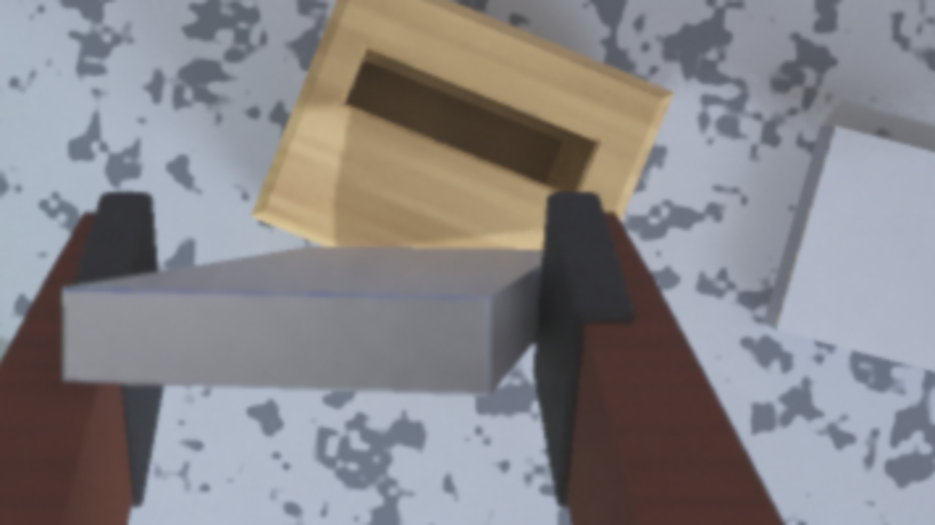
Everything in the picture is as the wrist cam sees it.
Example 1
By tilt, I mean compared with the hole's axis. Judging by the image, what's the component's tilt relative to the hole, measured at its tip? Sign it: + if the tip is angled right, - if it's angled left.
12°

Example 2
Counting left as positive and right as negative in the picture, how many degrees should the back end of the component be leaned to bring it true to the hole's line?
-12°

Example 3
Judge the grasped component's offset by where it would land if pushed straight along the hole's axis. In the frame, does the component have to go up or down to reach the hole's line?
It has to go up in the frame.

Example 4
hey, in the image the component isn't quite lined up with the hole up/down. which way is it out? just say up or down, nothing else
down

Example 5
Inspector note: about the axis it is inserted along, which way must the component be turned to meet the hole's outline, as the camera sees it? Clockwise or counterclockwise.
clockwise

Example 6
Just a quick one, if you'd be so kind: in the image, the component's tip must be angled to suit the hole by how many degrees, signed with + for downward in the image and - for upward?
-2°

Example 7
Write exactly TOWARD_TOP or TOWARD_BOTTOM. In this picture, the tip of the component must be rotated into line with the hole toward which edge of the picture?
TOWARD_TOP

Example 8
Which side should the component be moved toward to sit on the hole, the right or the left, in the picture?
right

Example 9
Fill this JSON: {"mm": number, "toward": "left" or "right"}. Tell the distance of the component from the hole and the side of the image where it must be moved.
{"mm": 5.2, "toward": "right"}

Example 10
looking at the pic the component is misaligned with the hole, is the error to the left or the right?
to the left
